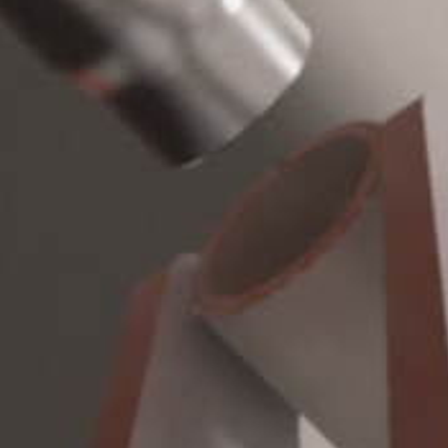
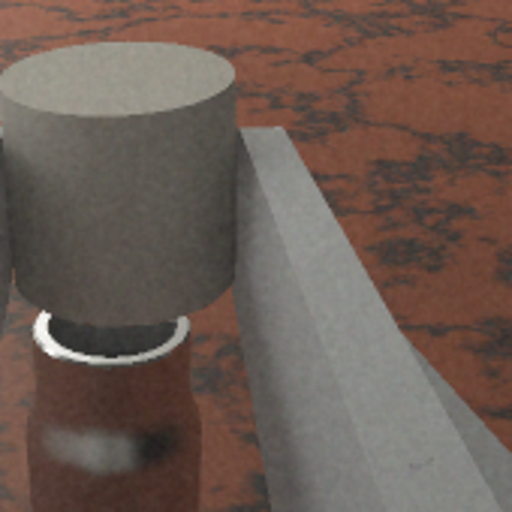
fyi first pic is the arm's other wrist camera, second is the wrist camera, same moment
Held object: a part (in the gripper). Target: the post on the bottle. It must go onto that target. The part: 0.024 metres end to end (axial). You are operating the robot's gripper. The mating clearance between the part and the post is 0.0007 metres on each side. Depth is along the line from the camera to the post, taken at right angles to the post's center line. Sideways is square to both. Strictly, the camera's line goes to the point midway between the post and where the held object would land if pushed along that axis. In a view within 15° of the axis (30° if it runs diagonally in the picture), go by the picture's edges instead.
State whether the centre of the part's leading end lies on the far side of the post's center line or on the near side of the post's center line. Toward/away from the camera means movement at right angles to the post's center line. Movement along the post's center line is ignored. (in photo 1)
near side
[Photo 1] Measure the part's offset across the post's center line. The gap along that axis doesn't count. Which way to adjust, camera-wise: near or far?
Far.
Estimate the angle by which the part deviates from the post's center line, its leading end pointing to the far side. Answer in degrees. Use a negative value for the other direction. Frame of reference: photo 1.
2
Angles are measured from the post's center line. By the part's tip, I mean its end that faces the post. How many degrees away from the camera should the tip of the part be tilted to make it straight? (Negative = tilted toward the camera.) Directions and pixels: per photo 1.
-2°
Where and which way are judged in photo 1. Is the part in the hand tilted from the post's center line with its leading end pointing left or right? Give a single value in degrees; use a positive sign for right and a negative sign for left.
-1
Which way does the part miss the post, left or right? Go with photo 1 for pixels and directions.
left
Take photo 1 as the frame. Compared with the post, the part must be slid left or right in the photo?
Right
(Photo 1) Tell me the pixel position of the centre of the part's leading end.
(286, 213)
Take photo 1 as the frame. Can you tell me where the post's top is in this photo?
(234, 97)
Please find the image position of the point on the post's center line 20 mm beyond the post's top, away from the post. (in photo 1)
(357, 231)
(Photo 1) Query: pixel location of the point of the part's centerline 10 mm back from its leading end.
(351, 280)
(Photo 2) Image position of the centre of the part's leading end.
(125, 271)
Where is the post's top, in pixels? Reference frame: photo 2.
(111, 324)
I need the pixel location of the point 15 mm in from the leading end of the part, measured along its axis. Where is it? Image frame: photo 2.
(119, 153)
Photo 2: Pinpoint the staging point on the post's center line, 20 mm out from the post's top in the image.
(109, 178)
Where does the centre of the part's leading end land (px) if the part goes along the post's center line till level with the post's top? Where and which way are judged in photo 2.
(126, 349)
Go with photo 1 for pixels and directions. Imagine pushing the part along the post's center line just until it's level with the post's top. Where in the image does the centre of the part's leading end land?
(216, 138)
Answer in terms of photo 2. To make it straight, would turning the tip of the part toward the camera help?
Yes
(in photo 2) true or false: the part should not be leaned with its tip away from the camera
true
